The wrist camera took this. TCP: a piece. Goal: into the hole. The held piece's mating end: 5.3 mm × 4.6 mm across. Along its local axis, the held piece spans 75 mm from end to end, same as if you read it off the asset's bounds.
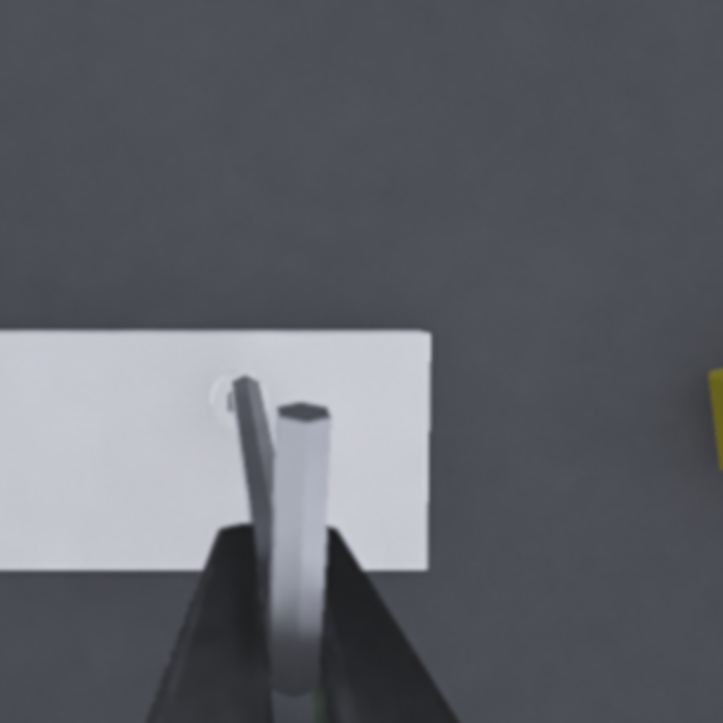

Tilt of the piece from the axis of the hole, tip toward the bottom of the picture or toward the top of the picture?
Up
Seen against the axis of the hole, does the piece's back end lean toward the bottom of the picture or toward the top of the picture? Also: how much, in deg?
13.7° down
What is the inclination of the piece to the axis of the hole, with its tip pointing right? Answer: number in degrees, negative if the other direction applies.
0.9
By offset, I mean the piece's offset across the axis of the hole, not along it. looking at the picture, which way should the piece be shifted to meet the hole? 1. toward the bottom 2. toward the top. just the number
1
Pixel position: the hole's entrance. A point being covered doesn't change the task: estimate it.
(241, 402)
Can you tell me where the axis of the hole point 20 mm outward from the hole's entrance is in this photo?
(251, 420)
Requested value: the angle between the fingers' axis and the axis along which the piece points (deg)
21.6
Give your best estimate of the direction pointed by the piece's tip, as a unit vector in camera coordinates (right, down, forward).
[0.02, -0.30, 0.95]
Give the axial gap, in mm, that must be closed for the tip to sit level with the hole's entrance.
Hard to tell when looking along the axis: roughly 0 to 14 mm. A side view would help.
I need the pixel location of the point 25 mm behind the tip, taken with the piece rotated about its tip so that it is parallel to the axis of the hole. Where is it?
(259, 410)
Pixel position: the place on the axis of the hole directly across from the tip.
(246, 412)
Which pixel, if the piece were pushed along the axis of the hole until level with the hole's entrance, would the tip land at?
(239, 380)
